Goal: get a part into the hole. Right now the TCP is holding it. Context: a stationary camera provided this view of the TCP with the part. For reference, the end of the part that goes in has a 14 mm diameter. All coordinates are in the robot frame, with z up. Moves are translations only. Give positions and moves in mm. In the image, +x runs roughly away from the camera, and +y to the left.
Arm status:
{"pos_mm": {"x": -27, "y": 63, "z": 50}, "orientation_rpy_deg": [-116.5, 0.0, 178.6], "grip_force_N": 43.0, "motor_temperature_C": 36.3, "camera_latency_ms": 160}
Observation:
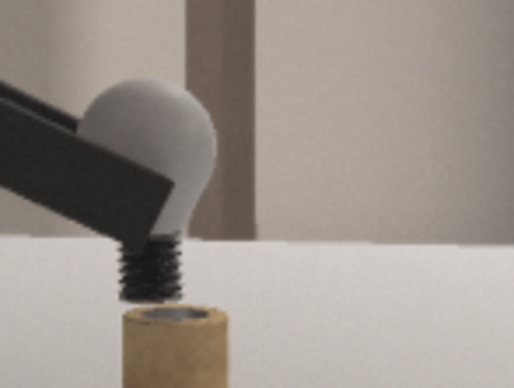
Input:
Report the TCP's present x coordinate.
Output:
-27
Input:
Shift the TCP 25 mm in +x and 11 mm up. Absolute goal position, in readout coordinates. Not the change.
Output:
{"x": -2, "y": 63, "z": 61}
